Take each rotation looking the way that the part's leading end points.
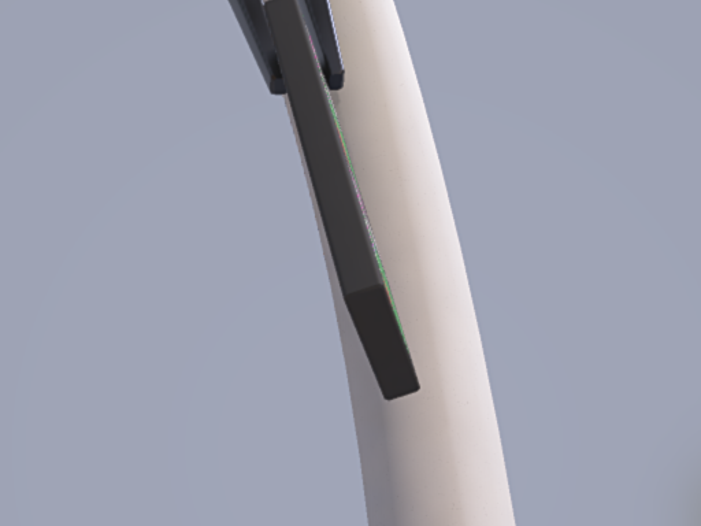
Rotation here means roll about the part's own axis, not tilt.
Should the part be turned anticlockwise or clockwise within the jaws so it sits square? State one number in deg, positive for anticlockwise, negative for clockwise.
18.7
